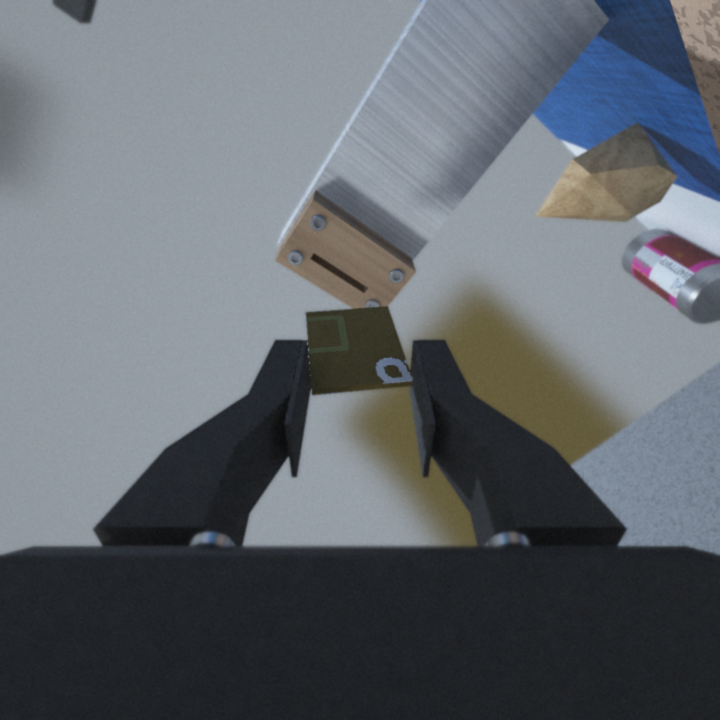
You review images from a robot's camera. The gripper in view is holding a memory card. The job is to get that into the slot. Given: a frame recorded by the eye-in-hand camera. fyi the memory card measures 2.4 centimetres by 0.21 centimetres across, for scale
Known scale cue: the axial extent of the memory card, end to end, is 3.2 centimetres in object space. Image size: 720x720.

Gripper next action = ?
Swing the memory card's tail end 7° left and 5° to the near side, pivoting on its leading end. Twist it 35° clockwise, as seen from its tail end. Shift the memory card 2.7 mm left and 6.2 mm to the far side. Then push it straight in.
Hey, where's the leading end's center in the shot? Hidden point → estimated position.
(347, 311)
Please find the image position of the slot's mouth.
(339, 273)
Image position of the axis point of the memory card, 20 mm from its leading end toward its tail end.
(356, 355)
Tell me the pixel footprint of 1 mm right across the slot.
2.6
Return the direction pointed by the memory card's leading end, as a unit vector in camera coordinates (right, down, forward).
[-0.14, -0.65, 0.75]
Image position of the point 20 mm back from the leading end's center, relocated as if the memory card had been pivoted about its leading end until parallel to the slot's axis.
(347, 349)
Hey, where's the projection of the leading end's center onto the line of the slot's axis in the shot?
(337, 329)
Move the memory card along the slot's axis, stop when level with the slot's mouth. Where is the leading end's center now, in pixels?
(347, 258)
